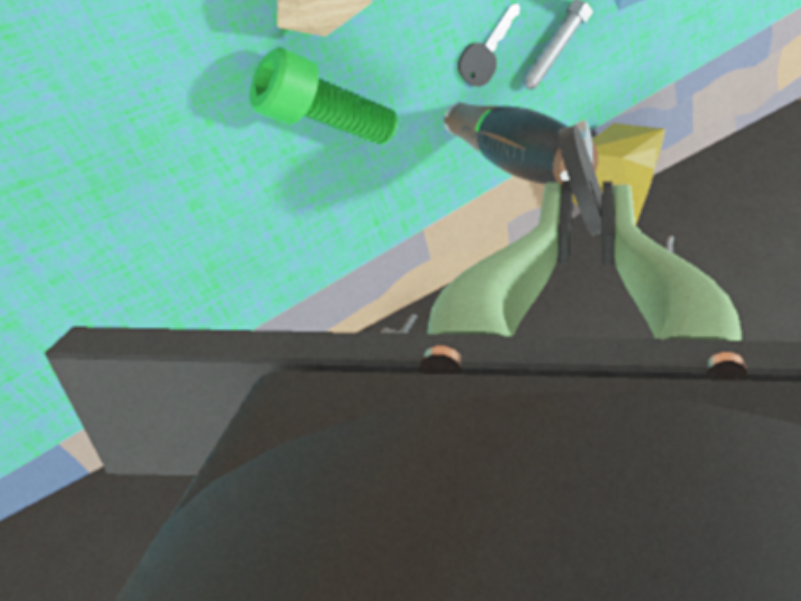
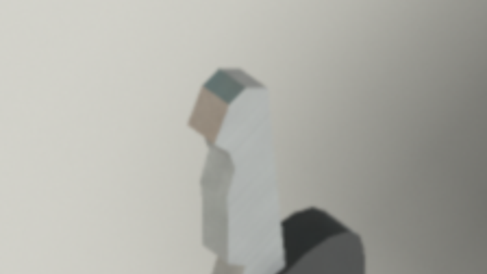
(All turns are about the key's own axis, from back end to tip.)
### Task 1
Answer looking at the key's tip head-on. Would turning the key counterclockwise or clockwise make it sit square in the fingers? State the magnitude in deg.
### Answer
counterclockwise, 20°

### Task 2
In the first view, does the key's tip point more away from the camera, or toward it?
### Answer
away

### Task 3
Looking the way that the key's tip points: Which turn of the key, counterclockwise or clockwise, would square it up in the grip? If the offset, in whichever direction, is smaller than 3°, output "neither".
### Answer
clockwise

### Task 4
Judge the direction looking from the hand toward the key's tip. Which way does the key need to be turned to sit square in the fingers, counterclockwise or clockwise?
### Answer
clockwise
